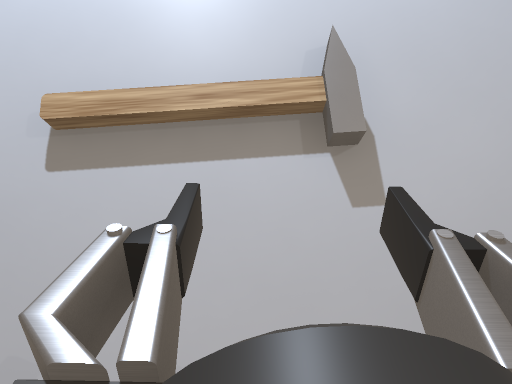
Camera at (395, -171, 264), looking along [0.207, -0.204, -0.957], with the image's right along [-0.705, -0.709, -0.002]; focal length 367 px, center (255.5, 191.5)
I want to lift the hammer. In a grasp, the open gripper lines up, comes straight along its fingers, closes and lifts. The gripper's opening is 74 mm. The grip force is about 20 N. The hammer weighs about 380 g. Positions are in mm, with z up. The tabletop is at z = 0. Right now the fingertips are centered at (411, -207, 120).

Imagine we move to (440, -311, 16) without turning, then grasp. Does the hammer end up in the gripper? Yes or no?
Yes

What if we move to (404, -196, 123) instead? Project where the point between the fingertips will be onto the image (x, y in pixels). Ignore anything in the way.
(286, 239)

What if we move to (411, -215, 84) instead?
(295, 216)

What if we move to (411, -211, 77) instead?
(289, 223)

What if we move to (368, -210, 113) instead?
(371, 281)
